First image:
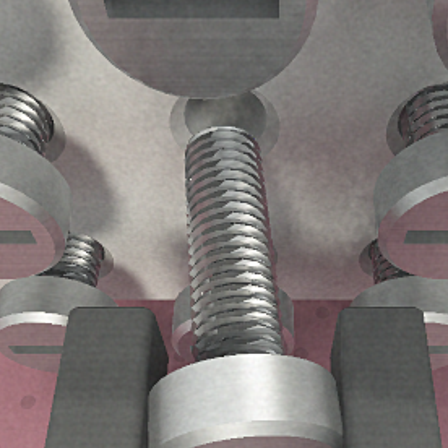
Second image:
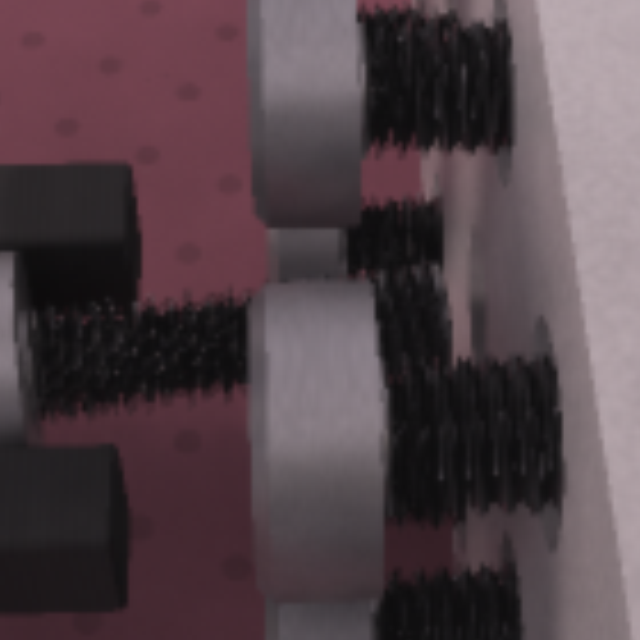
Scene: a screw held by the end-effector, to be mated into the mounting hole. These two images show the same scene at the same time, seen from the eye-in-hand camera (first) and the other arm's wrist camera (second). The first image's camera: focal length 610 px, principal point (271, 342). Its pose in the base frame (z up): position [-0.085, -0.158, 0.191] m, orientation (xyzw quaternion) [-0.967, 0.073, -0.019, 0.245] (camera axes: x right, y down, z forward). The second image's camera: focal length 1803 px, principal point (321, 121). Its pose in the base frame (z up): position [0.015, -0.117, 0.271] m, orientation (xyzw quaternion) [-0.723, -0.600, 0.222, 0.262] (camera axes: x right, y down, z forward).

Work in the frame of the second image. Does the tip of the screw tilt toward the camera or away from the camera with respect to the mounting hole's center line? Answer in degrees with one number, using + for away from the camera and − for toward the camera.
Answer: 3.1
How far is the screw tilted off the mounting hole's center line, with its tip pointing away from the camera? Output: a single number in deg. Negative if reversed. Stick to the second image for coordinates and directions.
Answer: 3.1
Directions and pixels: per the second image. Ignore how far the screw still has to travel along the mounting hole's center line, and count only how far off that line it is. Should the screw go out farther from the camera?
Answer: No
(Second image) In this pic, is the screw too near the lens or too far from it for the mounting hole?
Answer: Too far
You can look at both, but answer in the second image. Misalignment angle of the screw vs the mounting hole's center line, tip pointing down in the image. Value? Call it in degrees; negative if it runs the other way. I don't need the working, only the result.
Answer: -4.8
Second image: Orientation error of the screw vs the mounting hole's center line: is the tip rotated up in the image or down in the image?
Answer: up
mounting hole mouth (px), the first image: (225, 127)
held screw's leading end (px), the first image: (222, 152)
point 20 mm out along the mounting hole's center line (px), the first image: (219, 231)
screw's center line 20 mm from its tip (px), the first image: (231, 258)
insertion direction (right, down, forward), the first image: [0.00, -0.88, 0.48]
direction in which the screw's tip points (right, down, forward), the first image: [-0.10, -0.88, 0.47]
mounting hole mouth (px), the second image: (477, 310)
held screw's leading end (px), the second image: (443, 319)
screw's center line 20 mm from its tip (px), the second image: (242, 342)
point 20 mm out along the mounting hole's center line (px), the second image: (273, 316)
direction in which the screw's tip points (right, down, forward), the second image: [0.99, -0.11, 0.08]
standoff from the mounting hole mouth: 3.2 mm
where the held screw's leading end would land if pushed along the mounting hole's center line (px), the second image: (476, 318)
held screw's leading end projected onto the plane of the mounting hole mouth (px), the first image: (223, 137)
